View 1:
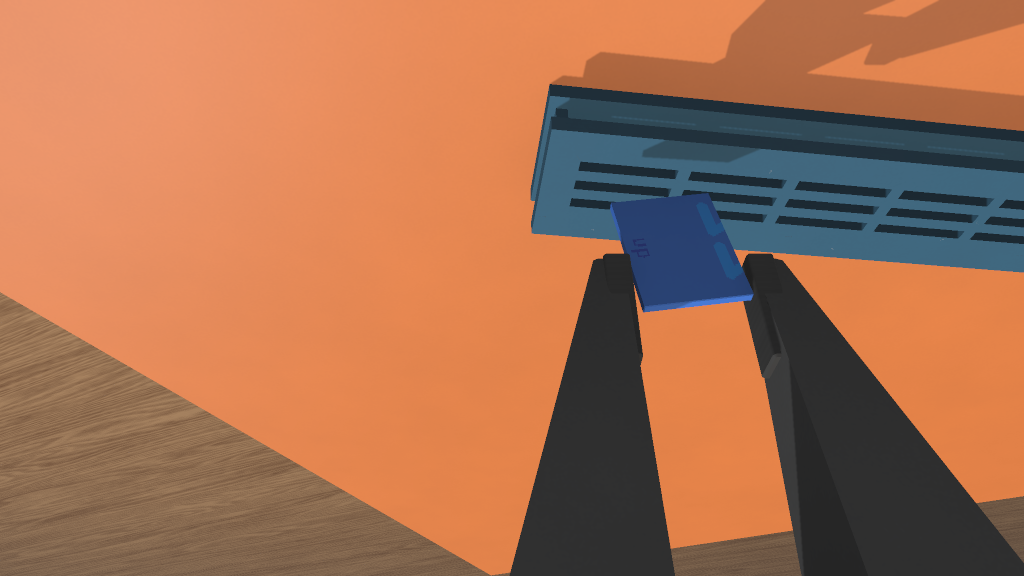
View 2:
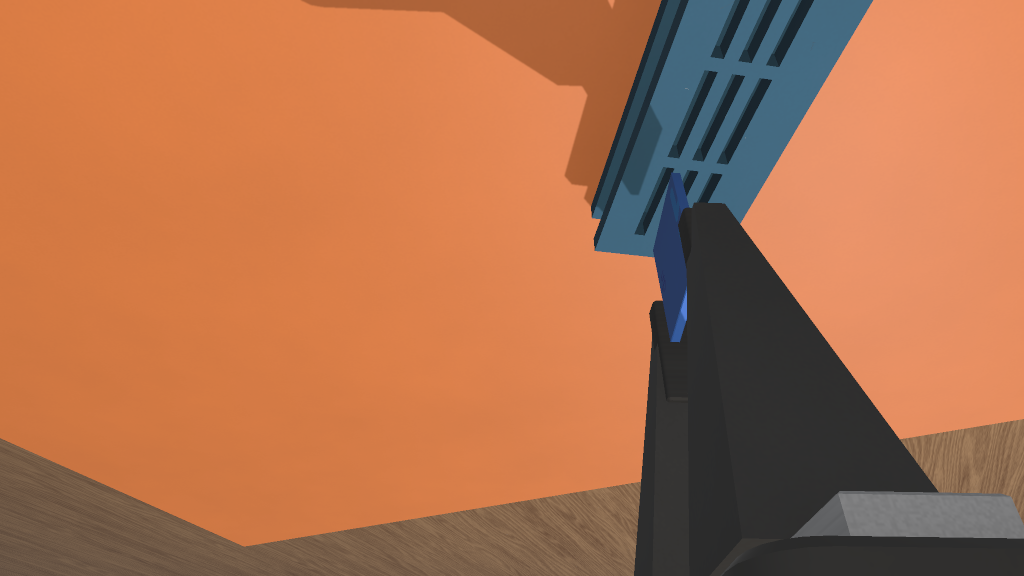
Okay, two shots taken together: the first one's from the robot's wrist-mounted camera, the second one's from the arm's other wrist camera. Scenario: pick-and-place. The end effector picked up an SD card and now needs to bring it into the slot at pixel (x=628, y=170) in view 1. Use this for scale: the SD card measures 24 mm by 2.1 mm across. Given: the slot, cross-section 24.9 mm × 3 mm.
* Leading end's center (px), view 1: x=658, y=200
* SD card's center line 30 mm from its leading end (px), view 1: x=696, y=296
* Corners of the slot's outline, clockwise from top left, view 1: x=580, y=161, x=678, y=170, x=675, y=179, x=578, y=170
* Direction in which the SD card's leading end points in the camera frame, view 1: [-0.14, -0.77, 0.62]
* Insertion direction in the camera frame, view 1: [0.00, -0.79, 0.62]
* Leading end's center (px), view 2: x=665, y=213
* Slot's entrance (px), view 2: x=653, y=203
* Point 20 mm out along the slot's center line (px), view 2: x=663, y=261
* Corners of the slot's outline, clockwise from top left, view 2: x=663, y=166, x=674, y=168, x=644, y=235, x=634, y=234
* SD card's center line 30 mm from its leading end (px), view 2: x=685, y=298
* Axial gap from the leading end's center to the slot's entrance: 10 mm
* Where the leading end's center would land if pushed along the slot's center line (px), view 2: x=660, y=185
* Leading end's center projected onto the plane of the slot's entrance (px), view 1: x=653, y=172
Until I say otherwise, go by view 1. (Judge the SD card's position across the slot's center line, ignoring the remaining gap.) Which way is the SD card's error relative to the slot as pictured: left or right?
Right
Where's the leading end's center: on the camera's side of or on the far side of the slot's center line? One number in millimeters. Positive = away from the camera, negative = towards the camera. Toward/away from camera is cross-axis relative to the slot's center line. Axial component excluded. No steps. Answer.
2
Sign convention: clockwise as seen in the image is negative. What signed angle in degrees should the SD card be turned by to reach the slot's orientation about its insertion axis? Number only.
-7
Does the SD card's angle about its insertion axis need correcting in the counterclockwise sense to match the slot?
No.
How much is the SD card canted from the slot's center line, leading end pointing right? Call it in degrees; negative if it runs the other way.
-8
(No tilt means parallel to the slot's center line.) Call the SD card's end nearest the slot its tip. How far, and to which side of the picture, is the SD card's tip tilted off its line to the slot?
8° to the left
